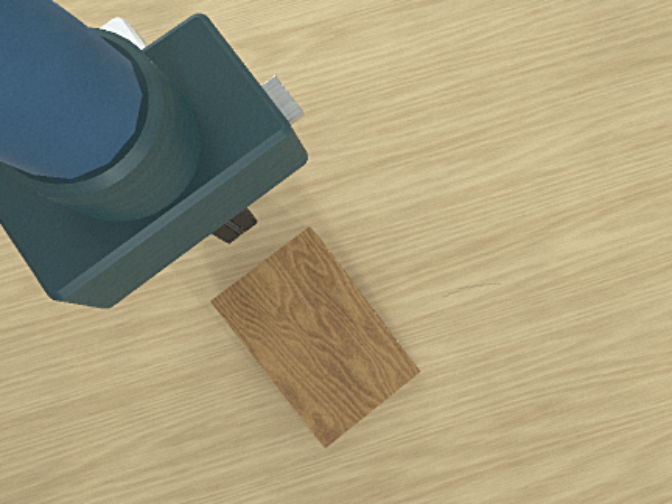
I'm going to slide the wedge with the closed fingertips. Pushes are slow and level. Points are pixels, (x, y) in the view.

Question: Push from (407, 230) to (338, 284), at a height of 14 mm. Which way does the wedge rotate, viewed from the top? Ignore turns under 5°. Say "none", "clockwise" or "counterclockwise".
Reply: none
